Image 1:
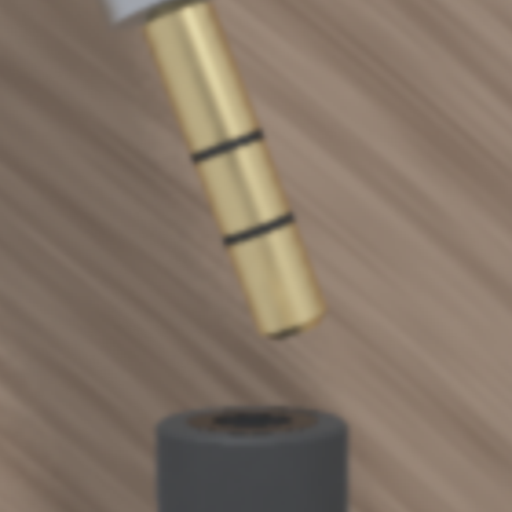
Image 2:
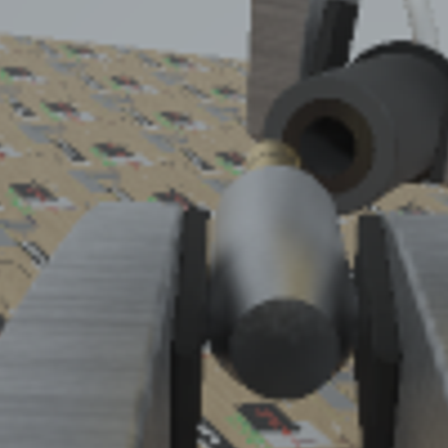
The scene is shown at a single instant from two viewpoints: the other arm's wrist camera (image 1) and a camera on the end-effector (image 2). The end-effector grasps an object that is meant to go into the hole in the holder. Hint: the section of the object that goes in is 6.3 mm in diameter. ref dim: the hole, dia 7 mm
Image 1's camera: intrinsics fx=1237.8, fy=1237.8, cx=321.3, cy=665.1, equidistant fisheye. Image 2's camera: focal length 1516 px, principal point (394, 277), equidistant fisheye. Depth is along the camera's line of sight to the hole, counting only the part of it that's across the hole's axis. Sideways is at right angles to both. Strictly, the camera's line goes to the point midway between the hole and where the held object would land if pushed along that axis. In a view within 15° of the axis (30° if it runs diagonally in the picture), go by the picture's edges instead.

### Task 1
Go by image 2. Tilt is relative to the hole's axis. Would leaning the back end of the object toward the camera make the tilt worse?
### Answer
Yes

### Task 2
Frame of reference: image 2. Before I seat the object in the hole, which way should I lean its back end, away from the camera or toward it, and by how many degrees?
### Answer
Away from the camera, by 18.1 degrees.

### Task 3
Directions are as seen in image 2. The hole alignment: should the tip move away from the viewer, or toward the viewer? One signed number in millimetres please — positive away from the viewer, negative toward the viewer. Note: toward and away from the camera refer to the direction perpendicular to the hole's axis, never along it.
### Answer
-4.4

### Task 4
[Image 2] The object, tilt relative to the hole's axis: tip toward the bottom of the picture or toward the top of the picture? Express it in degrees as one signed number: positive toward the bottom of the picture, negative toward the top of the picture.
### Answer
-10.0

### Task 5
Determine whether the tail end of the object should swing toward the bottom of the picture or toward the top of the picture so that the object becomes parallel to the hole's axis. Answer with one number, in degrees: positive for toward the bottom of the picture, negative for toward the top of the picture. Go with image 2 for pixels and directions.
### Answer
-10.0

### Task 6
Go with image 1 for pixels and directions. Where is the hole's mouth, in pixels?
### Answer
(252, 420)

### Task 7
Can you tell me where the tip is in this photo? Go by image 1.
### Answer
(296, 330)

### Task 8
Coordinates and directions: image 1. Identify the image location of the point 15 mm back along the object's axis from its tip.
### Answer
(235, 168)

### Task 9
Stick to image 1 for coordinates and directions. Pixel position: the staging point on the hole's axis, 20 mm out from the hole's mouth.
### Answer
(252, 186)

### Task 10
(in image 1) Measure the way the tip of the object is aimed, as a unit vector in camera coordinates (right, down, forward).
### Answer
[0.34, 0.85, 0.40]

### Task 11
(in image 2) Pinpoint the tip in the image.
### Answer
(271, 167)

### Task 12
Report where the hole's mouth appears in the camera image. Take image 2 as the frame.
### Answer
(327, 146)

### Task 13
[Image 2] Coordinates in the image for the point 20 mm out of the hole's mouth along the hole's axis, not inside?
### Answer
(268, 174)

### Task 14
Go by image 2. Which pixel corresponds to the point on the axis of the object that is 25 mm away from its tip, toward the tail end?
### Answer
(274, 215)

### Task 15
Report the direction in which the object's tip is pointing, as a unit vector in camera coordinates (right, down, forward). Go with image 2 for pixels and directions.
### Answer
[-0.09, -0.26, 0.96]

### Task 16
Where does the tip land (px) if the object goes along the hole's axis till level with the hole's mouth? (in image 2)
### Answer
(293, 157)

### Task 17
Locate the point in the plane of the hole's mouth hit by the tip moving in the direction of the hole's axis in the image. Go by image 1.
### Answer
(296, 416)
